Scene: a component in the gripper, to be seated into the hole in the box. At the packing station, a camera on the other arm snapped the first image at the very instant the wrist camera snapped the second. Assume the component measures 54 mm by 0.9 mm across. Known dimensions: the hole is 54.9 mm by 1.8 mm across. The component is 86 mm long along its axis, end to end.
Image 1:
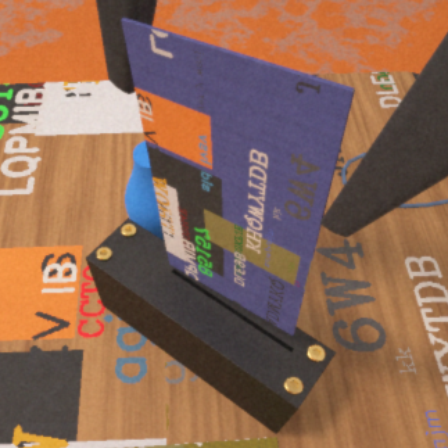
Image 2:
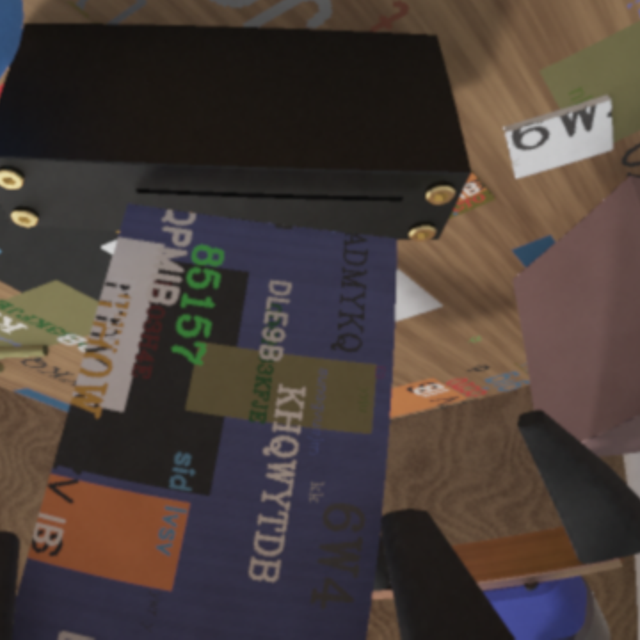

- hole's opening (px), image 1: (229, 308)
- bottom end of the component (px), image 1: (227, 296)
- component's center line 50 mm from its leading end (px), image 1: (225, 191)
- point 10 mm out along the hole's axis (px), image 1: (232, 295)
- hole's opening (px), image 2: (270, 196)
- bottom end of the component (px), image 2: (261, 223)
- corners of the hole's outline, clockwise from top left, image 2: (138, 188), (401, 196), (399, 201), (138, 193)
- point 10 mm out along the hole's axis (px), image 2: (270, 238)
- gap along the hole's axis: 6.6 mm
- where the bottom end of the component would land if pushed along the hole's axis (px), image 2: (262, 195)
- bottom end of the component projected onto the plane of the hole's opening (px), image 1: (226, 305)

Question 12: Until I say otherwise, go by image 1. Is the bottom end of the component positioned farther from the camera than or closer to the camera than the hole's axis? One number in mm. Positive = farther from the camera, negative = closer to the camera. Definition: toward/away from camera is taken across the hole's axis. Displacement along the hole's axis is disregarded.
1.0

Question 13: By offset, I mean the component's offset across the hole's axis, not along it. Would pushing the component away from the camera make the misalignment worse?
Yes

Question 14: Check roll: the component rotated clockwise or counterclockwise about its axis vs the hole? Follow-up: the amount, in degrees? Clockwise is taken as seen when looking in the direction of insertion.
0 degrees

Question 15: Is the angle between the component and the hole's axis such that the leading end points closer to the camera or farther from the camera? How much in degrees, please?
closer, 3 degrees

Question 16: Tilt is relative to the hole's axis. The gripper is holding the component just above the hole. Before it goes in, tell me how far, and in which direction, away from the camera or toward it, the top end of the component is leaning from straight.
3 degrees, away from the camera
